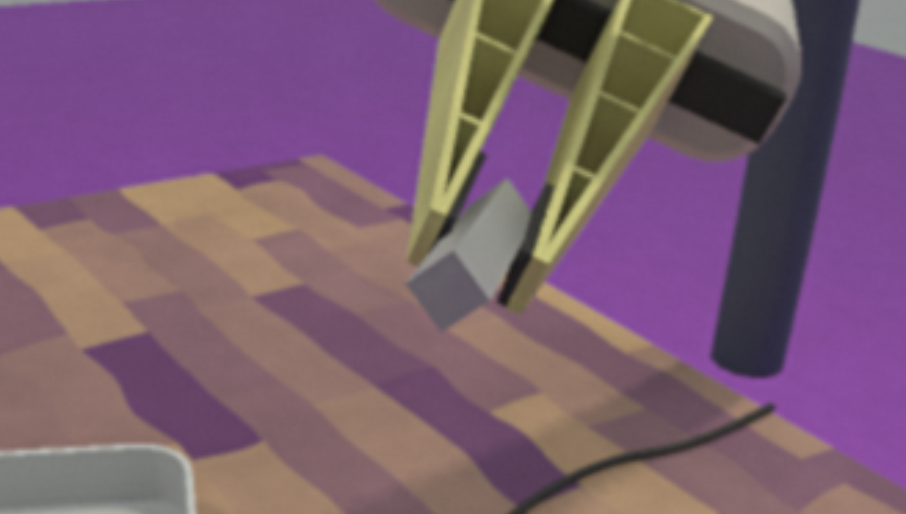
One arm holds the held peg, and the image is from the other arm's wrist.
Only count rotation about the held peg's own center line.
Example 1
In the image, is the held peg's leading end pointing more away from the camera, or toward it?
Toward

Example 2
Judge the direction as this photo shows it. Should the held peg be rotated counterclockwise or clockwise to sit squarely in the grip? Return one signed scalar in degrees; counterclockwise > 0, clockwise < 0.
29
